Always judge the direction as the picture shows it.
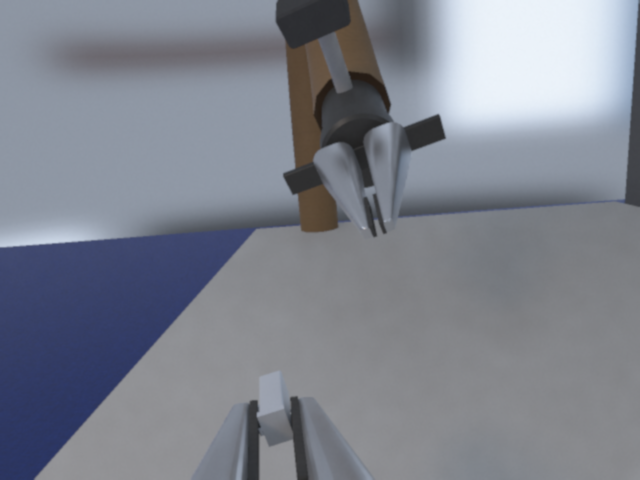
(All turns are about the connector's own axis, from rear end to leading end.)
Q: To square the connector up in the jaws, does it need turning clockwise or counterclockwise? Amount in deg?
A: 15° clockwise
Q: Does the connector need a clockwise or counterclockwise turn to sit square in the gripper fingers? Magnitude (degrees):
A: 15° clockwise
